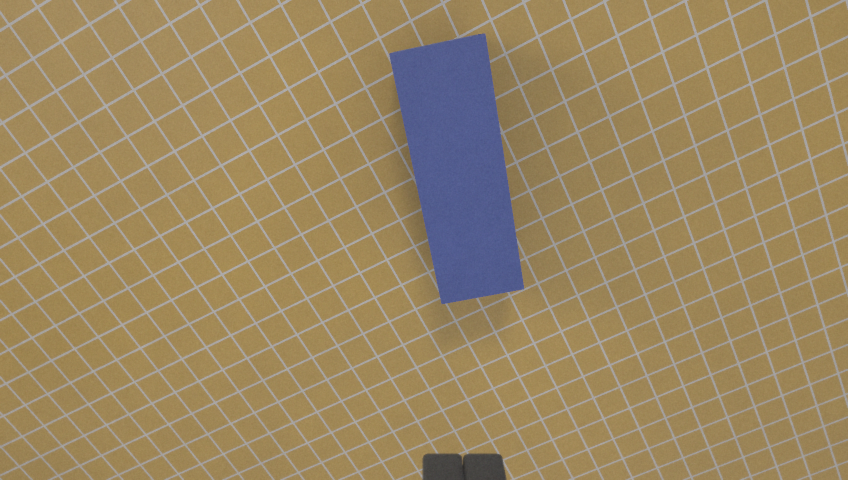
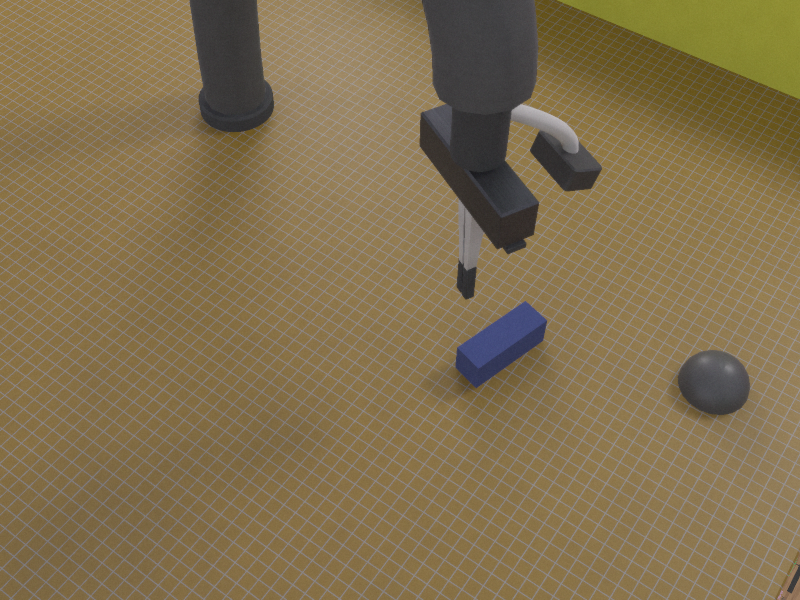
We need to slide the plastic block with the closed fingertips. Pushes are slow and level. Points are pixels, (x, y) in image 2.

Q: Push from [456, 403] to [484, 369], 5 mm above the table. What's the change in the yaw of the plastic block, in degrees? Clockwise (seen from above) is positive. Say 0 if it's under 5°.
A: 0
